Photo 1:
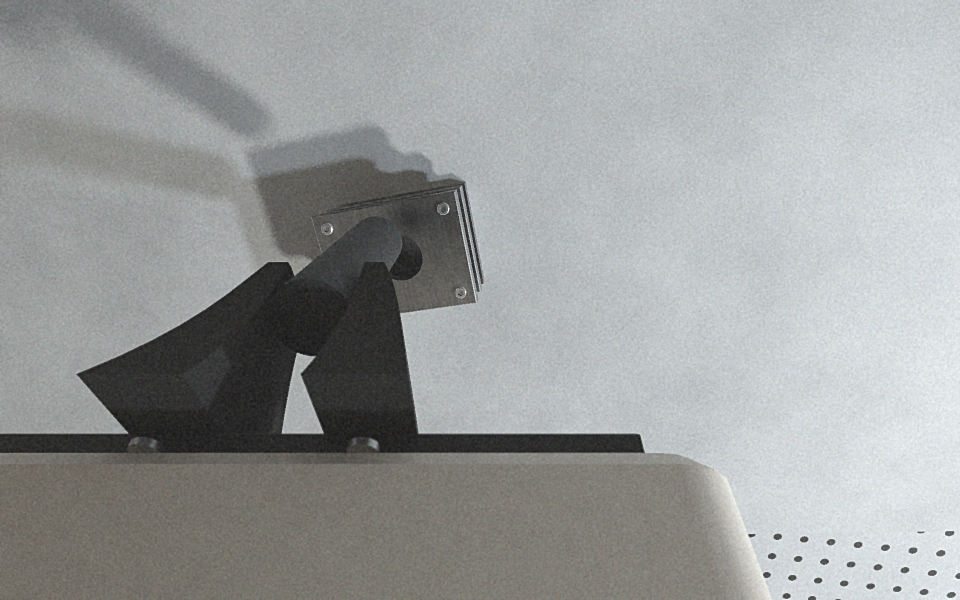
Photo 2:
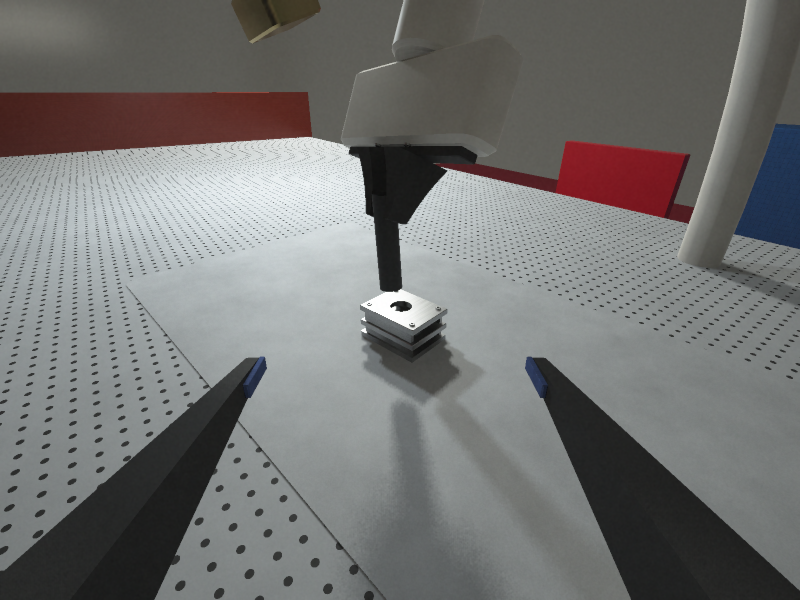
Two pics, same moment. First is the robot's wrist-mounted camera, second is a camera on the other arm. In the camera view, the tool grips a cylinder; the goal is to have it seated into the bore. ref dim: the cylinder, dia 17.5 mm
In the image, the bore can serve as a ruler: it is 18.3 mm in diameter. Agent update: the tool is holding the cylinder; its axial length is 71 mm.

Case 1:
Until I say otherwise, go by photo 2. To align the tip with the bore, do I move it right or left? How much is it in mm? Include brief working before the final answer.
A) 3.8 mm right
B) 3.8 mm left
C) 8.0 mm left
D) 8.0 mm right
Tip at (391, 287), bore at (401, 306)
Gap along the axis ≈ 21.3 mm
Pushed straight in, it lands at (391, 311)
Its miss has a component of 9.8 px left
Scale that way ≈ 1.23 px/mm
Offset = 9.8 / 1.23 = 8.0 mm
Final answer: D
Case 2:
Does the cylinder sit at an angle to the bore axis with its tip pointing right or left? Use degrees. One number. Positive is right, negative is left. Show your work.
Tip at (391, 287)
50 mm back along its center line: (386, 224)
If it were straight, that would be at (390, 225)
The difference has a component of 4.7 px left
At about 1.39 px/mm, that's 4.7 / 1.39 = 3.4 mm
Its rear end leans asin(3.4 / 50) = 4° that way, so its tip points right
Final answer: +4
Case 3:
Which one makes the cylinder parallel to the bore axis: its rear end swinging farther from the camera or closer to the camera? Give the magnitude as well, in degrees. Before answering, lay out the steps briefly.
If it were straight, the cylinder would be seen about 63° from end-on
It's seen about 68° from end-on
Its rear end leans 68 - 63 = 5° farther from the camera, so its tip points closer to the camera
Final answer: Closer, 5°
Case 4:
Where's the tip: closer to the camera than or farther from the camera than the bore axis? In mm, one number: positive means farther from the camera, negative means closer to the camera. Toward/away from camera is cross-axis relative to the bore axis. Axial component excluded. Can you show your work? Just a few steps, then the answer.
Photo 2: tip at (391, 287), bore at (401, 306)
Photo 1: tip at (376, 241), bore at (399, 258)
Let g be the gap along the axis, d the offset away from photo 2's camera, and s the offset to the right in photo 2
s ≈ -8.0 mm
In photo 2 it looks 14.3 mm out along the axis: 0.87 g + 0.5 d + 0.01 s = 14.3
In photo 1 it looks -9.3 mm across the axis (down is positive): 0.99 d + 0.15 s = -9.3
Solving: g = 21.2 mm, d = -8.2 mm
Final answer: -8.2
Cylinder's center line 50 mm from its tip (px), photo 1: (338, 286)
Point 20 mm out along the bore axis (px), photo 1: (384, 272)
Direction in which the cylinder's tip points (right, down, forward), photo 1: [0.00, -0.33, 0.94]
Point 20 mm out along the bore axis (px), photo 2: (401, 284)
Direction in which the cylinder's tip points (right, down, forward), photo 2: [0.06, 0.91, 0.41]
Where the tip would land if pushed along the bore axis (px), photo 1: (393, 229)
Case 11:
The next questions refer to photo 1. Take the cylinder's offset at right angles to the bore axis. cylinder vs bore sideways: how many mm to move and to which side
1.7 mm, right
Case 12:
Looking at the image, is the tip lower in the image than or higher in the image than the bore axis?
Higher
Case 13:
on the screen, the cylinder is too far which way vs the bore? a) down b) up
b
